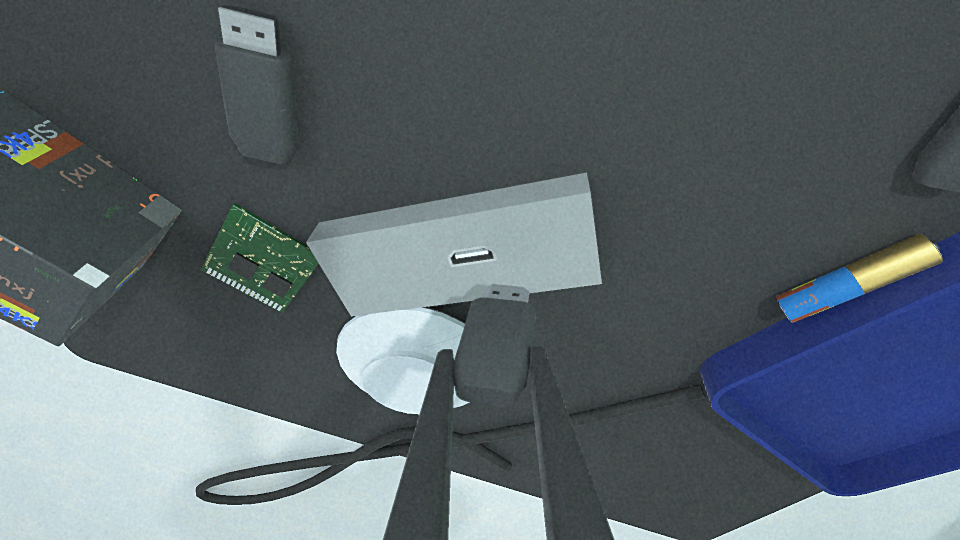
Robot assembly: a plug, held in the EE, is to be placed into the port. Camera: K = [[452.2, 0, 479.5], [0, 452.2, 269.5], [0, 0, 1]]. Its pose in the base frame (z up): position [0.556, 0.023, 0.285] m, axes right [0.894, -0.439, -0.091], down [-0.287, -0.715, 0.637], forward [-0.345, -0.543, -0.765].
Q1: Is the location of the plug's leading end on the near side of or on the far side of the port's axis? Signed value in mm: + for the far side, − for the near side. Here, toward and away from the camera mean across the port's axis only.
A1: +3

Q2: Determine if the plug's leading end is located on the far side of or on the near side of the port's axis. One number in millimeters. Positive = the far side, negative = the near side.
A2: +3

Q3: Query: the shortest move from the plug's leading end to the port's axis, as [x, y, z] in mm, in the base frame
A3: [-9.6, 9.4, 0.0]

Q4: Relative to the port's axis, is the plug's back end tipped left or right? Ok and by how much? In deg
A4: 5.8° left

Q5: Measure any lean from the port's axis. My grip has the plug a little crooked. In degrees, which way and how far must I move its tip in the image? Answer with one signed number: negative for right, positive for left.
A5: 5.8°

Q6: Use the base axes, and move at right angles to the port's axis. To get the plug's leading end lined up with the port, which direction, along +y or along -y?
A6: +y

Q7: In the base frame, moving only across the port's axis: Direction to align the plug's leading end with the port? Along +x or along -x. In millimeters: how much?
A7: 10 mm -x

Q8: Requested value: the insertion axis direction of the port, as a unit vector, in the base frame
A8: [0.00, 0.00, -1.00]

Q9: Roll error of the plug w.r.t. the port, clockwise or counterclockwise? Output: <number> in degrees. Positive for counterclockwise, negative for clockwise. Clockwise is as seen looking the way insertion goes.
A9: -12.7

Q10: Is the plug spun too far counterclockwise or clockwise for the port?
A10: Clockwise

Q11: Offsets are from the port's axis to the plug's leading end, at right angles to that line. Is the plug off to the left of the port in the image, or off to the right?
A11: It's off to the right.

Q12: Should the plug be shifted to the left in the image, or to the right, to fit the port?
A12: It should be shifted to the left.
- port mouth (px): [471, 256]
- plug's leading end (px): [507, 290]
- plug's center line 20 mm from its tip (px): [497, 336]
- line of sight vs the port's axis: 38.5°
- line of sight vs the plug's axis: 41.9°
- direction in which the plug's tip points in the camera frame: [0.19, -0.62, 0.76]
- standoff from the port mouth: 11 mm
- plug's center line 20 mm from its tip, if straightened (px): [504, 337]
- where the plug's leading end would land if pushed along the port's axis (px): [509, 268]
